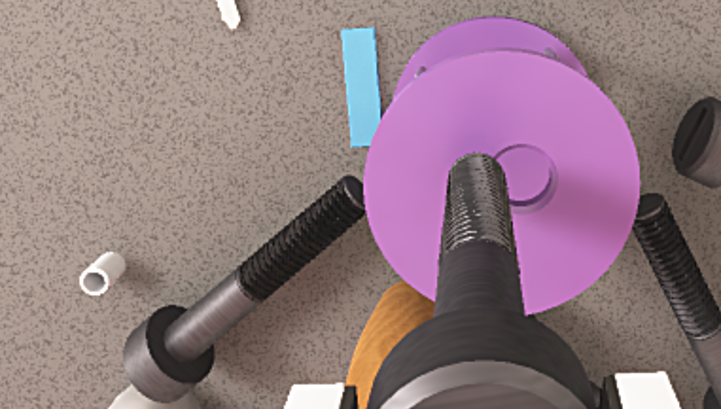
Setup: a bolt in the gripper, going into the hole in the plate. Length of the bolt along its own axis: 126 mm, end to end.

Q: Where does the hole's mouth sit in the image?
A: (521, 179)
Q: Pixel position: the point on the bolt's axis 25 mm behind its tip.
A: (477, 210)
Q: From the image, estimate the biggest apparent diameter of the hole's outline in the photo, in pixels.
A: 62
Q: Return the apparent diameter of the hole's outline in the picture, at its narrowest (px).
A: 59
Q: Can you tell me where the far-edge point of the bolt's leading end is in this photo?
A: (479, 205)
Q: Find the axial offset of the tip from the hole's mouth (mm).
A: 5.4
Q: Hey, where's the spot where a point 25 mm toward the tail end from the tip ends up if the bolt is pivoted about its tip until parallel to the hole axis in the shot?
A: (477, 213)
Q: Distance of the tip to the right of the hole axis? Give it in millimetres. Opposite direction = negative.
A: -15.3
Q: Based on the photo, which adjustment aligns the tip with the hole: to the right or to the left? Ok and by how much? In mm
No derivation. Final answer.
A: 15.3 mm right
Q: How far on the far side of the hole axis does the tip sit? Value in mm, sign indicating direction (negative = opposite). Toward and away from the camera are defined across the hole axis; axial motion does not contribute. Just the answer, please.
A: -4.0
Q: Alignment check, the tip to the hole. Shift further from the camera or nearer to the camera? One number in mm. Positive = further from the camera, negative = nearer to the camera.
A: +4.0
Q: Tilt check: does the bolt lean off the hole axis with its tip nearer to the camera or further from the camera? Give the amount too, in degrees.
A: 2° further
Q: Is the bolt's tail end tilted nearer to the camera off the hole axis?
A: Yes
